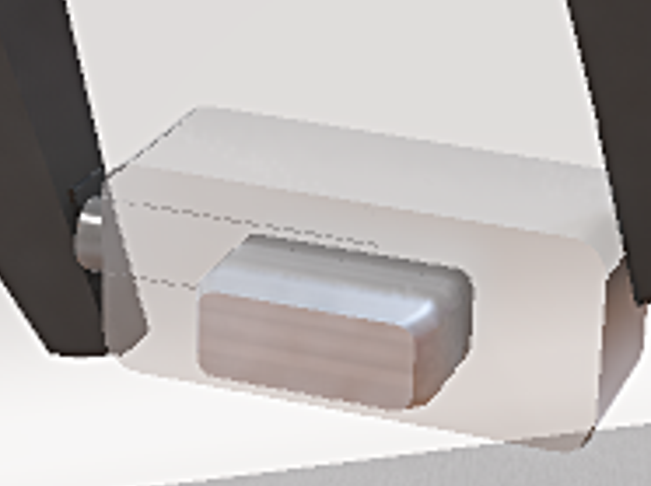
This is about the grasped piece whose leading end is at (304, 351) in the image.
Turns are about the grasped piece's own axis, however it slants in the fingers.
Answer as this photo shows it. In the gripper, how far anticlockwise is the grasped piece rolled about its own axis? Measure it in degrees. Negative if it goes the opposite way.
-16
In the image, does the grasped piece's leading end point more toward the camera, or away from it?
toward
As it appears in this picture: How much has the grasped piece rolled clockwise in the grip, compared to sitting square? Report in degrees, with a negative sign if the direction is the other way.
16
